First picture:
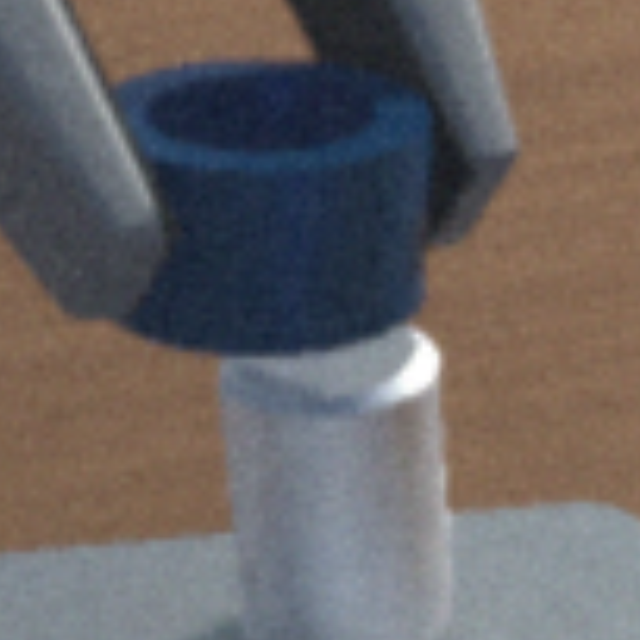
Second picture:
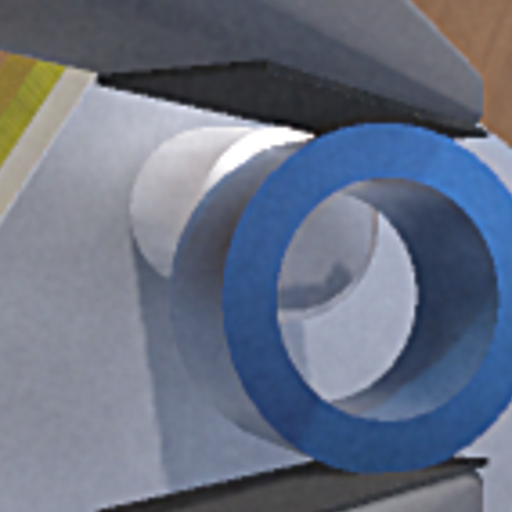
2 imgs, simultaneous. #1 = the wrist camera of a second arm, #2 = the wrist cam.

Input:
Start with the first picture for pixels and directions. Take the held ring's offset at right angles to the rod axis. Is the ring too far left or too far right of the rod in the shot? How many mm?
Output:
Left, 5.3 mm

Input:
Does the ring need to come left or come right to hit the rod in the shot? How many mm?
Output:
Right, 5.3 mm

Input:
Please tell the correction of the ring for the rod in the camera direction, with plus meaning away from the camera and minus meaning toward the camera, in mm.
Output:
+2.9 mm

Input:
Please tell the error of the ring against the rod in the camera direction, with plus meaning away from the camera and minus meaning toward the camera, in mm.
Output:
-2.9 mm

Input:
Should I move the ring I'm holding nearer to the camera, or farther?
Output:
I should move it farther.

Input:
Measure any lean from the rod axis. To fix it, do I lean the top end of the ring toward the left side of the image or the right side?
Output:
Left side

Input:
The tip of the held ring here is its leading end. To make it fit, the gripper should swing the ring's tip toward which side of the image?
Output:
Right

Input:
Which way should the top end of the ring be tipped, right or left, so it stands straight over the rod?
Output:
It should be tipped left.

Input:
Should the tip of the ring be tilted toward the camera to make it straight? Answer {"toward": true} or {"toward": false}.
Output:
{"toward": false}

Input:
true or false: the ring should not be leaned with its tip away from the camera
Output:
false

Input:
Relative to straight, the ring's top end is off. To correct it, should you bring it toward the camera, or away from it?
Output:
toward
